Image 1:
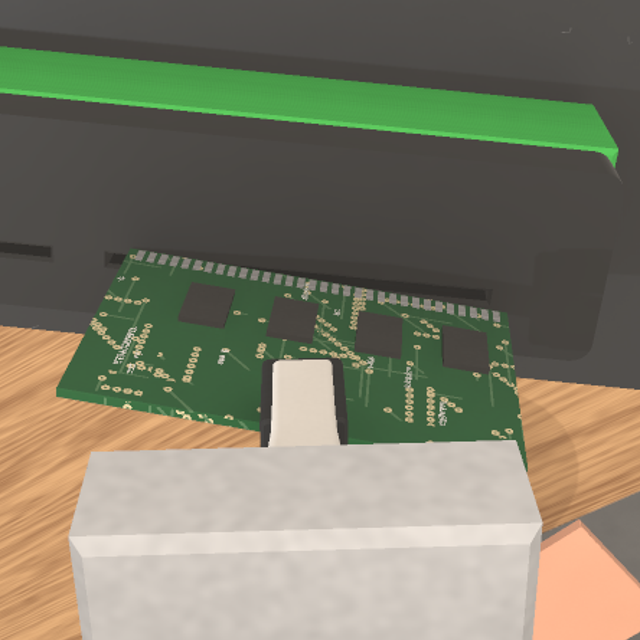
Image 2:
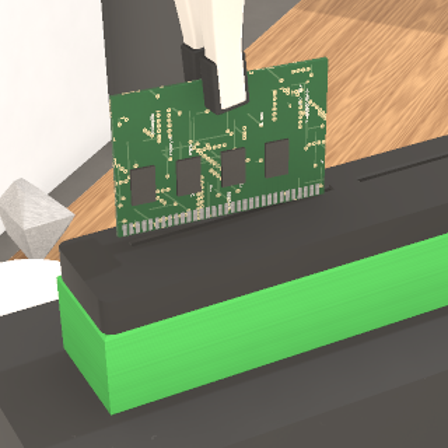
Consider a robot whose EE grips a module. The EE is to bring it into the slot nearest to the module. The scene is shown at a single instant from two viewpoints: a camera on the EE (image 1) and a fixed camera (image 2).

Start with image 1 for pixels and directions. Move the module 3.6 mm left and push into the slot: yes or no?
No. Tilt the module's back end 2° toward the camera, pivoting on its leading end. Twist it 4° counterclockwise, as seen from its back end. Then make that move, and guide it straight in.

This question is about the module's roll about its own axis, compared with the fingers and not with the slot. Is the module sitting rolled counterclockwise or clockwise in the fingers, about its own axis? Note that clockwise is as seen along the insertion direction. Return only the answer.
Clockwise

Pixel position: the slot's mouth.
(297, 278)

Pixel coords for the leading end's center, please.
(318, 283)

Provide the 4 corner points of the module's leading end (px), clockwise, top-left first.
(137, 248), (500, 311), (498, 318), (136, 256)

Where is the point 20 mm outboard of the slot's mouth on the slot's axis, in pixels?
(289, 333)

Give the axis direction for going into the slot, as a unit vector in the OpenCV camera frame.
[0.05, -0.41, 0.91]

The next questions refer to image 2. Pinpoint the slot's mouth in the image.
(233, 214)

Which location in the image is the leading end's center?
(222, 214)

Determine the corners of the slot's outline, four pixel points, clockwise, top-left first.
(133, 241), (326, 186), (329, 189), (135, 244)

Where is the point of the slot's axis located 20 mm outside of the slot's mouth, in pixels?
(232, 155)

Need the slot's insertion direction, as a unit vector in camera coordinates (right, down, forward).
[0.03, 0.82, 0.57]

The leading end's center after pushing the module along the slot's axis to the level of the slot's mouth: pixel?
(222, 217)

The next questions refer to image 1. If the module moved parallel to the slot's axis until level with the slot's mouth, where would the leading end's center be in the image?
(318, 281)

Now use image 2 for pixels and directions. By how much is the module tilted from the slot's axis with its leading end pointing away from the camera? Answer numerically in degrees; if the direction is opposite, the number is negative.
-3

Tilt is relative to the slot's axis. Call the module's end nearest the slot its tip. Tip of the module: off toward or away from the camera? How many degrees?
Toward, 3°

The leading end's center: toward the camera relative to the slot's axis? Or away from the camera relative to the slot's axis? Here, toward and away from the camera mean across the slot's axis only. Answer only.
Toward

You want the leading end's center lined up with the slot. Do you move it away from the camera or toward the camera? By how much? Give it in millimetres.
1.5 mm away

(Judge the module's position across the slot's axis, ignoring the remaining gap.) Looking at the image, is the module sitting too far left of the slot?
Yes

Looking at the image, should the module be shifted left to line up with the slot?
No
